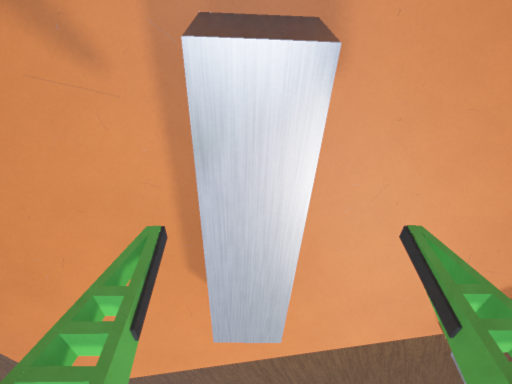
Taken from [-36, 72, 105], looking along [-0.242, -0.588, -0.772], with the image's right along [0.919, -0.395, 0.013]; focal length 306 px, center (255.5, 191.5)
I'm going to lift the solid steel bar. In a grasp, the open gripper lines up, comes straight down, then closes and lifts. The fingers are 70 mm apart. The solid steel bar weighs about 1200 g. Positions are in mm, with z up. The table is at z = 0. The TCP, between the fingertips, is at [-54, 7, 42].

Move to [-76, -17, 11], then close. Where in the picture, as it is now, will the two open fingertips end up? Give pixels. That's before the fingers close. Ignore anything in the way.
[169, 227] and [328, 227]

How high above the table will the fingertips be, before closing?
11 mm

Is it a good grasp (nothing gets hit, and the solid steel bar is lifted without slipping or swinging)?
Yes.

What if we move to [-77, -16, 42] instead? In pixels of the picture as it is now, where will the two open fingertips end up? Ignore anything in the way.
[146, 289] and [341, 288]

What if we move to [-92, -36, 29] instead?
[153, 295] and [311, 294]

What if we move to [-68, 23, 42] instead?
[87, 208] and [340, 208]

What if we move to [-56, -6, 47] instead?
[181, 272] and [405, 271]
